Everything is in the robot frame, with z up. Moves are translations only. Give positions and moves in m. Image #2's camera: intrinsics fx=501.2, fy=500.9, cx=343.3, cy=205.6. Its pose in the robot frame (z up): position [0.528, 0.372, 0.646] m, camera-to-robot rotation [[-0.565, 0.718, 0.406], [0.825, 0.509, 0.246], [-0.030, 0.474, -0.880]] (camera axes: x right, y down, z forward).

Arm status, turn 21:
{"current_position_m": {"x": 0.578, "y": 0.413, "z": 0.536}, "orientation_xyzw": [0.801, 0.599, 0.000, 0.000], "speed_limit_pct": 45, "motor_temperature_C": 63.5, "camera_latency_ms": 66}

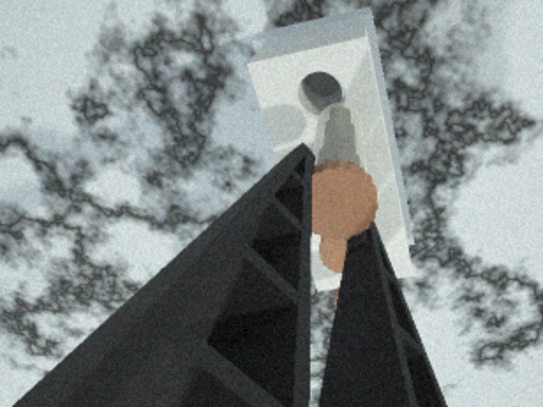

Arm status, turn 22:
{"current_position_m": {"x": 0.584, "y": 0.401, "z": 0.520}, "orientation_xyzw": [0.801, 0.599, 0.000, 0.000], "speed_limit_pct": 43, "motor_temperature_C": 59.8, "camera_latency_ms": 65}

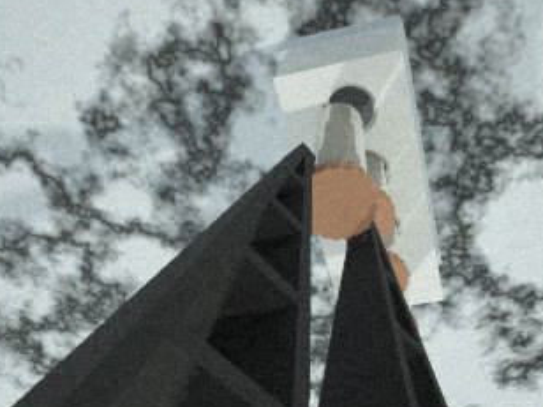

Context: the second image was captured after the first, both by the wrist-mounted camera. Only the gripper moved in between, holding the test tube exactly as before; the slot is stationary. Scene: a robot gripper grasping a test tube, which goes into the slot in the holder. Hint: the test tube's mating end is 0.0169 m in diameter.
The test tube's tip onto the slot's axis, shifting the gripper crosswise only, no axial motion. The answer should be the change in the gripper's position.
{"x": -0.005, "y": 0.001, "z": 0.000}
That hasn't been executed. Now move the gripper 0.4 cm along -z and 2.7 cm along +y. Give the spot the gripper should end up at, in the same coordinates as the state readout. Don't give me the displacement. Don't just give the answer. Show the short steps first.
Now at {"x": 0.584, "y": 0.401, "z": 0.520}
Move by {"x": 0.000, "y": 0.027, "z": -0.004}
x: 0.584 + 0.000 = 0.584
y: 0.401 + 0.027 = 0.428
z: 0.520 - 0.004 = 0.516
Answer: {"x": 0.584, "y": 0.428, "z": 0.516}
